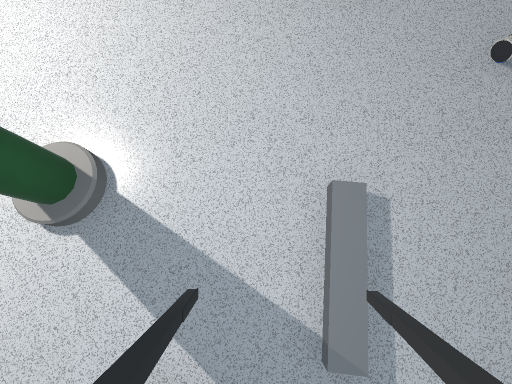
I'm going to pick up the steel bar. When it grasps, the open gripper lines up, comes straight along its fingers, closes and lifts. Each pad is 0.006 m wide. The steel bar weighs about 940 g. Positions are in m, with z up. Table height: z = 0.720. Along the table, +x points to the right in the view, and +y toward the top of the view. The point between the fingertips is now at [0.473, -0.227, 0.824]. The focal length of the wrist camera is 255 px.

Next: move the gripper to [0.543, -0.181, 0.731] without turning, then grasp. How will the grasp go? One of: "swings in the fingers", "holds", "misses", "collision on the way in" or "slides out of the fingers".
swings in the fingers

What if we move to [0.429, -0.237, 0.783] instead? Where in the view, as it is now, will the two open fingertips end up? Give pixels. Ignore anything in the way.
[152, 301] and [285, 302]

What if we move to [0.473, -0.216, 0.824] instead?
[199, 274] and [364, 275]

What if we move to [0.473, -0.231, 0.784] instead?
[211, 292] and [345, 294]
